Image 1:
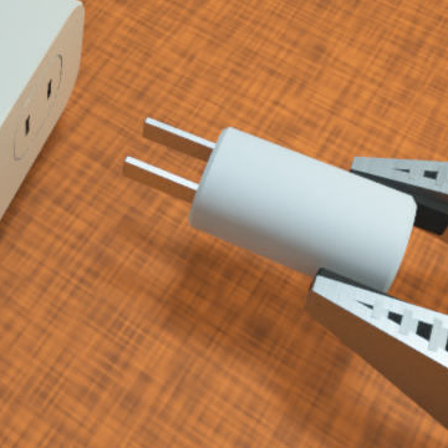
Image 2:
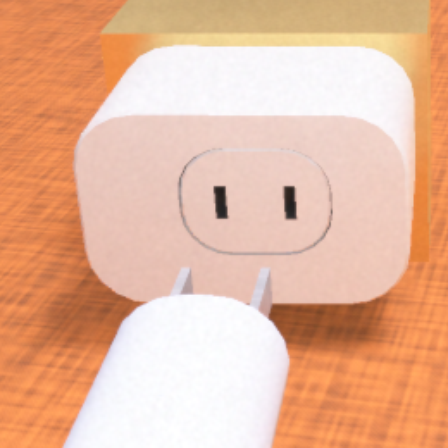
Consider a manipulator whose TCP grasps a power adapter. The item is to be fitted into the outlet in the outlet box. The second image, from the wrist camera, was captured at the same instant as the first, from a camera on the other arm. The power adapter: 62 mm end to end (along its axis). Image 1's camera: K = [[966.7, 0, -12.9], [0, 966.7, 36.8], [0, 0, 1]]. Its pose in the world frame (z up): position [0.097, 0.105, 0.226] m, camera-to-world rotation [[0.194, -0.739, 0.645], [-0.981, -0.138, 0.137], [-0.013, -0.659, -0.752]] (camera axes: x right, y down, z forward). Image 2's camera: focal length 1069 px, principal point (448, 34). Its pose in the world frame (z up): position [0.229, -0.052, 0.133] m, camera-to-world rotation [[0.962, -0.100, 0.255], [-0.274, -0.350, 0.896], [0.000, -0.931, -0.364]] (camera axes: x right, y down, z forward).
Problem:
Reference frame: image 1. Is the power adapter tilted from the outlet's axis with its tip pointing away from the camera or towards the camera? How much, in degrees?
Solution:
0°
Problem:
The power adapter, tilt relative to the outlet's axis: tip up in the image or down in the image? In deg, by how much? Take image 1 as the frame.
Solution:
0°
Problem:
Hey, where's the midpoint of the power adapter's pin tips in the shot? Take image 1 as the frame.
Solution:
(134, 145)
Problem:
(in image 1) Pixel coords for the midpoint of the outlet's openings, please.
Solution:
(38, 107)
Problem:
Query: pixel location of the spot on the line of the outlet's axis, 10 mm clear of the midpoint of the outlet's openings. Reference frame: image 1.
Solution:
(75, 122)
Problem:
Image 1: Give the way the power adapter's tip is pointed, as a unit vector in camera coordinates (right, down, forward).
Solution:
[-0.89, -0.34, 0.31]
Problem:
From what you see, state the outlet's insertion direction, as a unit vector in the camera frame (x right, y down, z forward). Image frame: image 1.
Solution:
[-0.89, -0.34, 0.31]
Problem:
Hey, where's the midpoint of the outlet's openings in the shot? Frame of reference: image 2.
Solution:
(255, 202)
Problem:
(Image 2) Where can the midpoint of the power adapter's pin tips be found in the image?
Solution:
(227, 283)
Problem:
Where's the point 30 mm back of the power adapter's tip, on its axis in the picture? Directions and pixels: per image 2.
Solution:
(183, 412)
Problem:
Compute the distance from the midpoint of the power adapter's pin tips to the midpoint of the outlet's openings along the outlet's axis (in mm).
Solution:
25.5 mm
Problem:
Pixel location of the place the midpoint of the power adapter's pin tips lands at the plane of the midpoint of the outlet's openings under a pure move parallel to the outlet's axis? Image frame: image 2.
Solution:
(254, 202)
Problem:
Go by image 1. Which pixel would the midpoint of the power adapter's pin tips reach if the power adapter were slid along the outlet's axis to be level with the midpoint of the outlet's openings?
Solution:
(38, 107)
